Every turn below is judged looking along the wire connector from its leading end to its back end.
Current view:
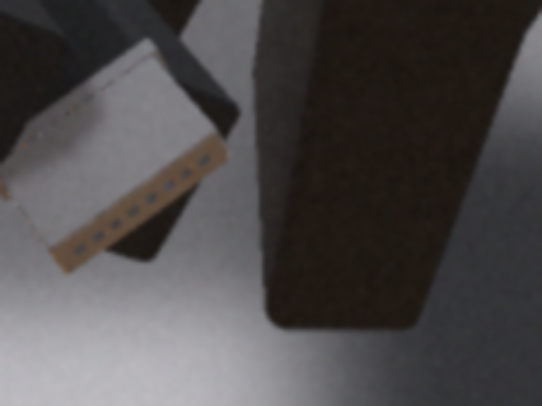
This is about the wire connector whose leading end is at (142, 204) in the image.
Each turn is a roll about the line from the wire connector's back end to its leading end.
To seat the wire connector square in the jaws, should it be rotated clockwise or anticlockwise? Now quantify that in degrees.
Anticlockwise, 32 degrees

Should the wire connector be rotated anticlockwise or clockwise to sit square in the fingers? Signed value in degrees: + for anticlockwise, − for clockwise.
32
